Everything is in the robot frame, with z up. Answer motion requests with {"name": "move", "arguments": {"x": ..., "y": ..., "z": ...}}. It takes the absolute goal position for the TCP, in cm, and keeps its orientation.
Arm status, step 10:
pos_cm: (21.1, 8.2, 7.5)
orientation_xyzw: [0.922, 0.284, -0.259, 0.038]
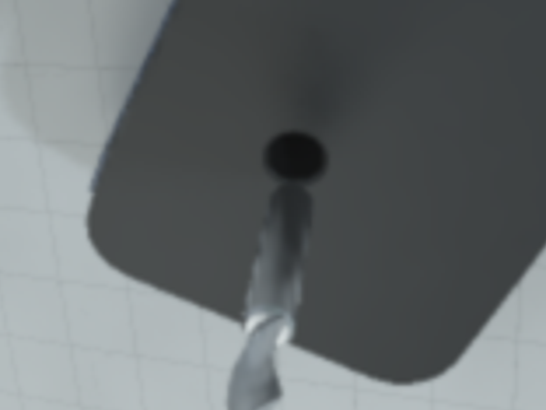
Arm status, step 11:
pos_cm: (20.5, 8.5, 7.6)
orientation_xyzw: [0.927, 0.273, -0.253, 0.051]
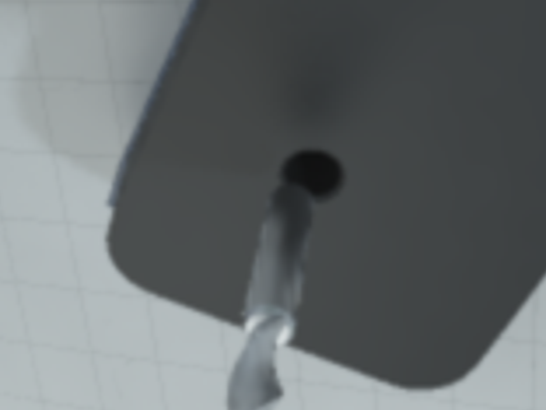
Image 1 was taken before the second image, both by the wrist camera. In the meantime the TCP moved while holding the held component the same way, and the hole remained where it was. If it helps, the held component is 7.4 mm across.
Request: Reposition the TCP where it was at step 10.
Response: {"name": "move", "arguments": {"x": 21.1, "y": 8.2, "z": 7.5}}

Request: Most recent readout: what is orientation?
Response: [0.927, 0.273, -0.253, 0.051]

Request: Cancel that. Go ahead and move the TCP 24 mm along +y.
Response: {"name": "move", "arguments": {"x": 20.5, "y": 10.9, "z": 7.6}}
